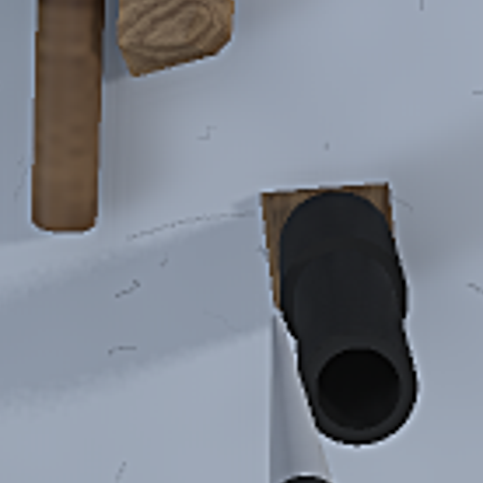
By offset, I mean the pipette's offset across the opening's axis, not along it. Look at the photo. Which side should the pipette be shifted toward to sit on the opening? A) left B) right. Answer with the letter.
B

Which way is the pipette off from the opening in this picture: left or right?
left

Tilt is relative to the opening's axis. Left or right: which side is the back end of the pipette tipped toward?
Right

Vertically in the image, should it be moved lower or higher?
Lower

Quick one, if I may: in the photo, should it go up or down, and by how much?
Down, 13.6 mm

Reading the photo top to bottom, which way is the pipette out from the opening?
Toward the top

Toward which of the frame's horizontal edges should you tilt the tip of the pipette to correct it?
Toward the bottom edge
